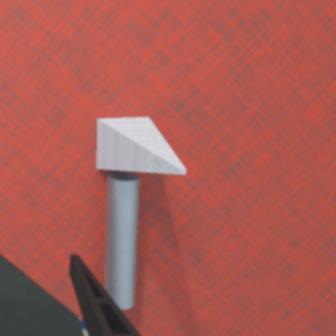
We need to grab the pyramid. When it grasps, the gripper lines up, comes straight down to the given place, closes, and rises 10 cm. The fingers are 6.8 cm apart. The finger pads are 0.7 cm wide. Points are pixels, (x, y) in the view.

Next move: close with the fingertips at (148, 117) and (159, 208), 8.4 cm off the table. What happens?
It's held firmly, and lifts cleanly.
